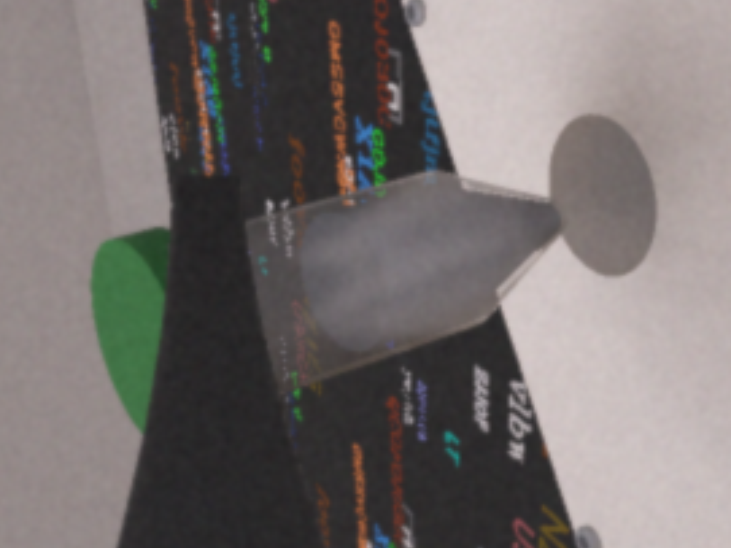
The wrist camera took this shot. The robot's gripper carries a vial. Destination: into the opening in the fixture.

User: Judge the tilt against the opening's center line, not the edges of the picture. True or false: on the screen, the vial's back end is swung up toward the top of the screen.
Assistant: False
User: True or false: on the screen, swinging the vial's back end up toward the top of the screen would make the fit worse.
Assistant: False
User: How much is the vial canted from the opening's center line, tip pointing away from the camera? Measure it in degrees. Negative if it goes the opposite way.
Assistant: 12
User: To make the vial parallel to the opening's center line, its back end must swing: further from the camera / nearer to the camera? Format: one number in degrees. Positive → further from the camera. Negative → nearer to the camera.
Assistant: 12
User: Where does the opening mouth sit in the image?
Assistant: [598, 196]
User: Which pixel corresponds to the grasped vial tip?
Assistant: [552, 217]
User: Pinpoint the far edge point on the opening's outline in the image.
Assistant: [551, 208]
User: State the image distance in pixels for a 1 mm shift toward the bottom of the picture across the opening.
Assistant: 6.6
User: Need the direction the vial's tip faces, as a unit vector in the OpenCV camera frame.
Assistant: [0.89, -0.27, 0.36]
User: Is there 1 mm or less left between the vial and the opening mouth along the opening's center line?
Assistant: no
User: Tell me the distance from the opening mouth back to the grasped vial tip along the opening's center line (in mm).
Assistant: 8.7
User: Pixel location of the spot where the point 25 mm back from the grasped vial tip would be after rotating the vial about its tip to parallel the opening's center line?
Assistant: [399, 255]
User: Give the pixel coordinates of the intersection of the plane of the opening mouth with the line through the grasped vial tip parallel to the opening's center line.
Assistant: [603, 204]
